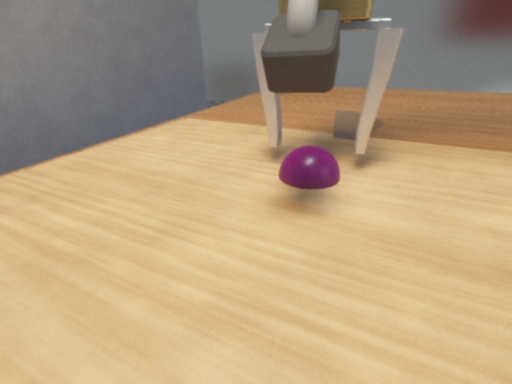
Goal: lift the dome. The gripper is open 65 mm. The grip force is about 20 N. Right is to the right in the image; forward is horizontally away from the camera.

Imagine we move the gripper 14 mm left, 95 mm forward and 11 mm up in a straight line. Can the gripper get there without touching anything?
Yes.
